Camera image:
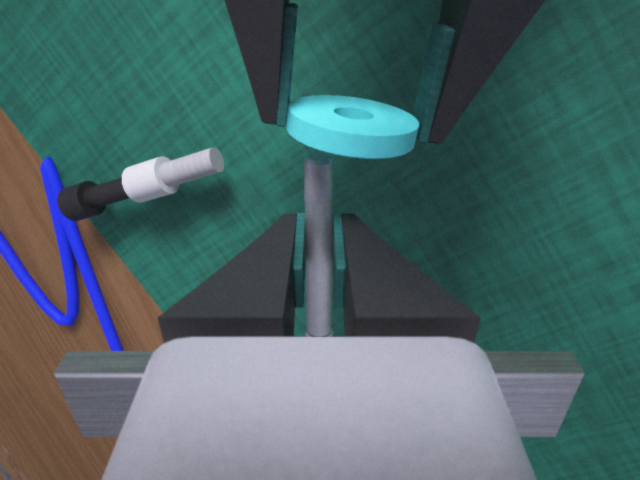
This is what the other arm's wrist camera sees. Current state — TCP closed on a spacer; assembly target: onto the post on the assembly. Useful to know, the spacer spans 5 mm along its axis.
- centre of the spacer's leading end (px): [350, 134]
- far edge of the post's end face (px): [319, 153]
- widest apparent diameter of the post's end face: 23 px
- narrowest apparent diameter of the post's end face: 7 px
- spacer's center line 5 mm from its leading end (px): [353, 115]
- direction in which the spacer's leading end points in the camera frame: [-0.12, 0.85, 0.51]
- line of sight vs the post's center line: 72°
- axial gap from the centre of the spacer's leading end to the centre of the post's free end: 6 mm
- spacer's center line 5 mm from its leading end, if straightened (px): [350, 114]
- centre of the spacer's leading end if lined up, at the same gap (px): [319, 135]
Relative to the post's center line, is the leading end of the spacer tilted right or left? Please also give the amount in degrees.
left, 7°
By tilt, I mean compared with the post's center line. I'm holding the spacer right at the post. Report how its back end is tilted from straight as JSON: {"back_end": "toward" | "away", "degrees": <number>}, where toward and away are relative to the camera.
{"back_end": "toward", "degrees": 3}
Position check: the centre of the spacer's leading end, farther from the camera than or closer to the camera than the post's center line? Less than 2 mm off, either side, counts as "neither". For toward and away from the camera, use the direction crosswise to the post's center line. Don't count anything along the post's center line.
neither
